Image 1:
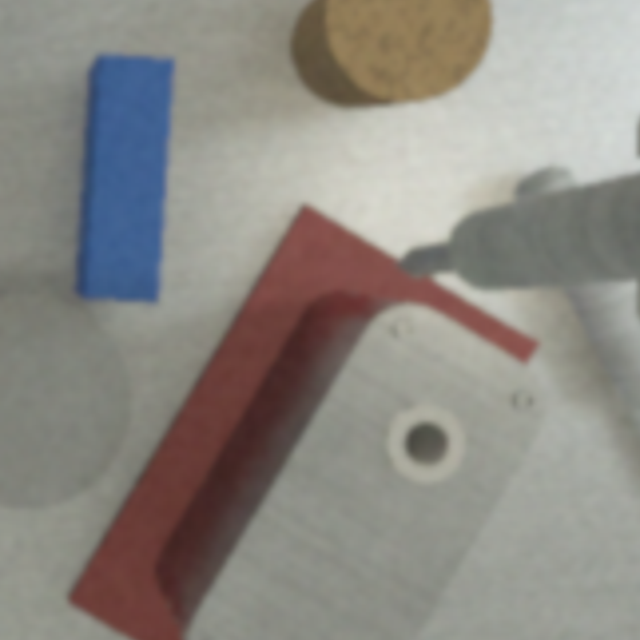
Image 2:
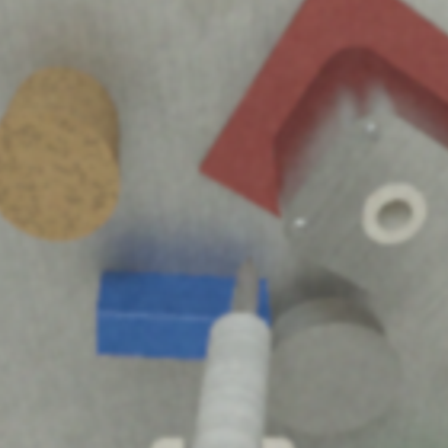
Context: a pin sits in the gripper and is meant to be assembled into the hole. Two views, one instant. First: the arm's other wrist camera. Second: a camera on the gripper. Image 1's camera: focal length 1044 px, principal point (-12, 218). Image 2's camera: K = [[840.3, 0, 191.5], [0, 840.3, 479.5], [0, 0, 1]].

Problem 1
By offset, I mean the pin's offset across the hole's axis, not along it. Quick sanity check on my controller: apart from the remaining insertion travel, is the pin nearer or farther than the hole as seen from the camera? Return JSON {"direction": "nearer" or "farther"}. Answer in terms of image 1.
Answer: {"direction": "nearer"}
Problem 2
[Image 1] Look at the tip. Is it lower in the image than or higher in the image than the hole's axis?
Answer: higher
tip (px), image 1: (397, 264)
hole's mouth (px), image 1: (426, 443)
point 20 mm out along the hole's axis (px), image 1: (479, 471)
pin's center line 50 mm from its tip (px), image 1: (564, 238)
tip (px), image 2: (250, 256)
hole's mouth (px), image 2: (394, 215)
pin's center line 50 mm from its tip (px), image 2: (233, 399)
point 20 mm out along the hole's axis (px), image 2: (410, 265)
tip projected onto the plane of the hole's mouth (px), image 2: (249, 244)
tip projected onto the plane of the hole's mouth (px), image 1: (386, 263)
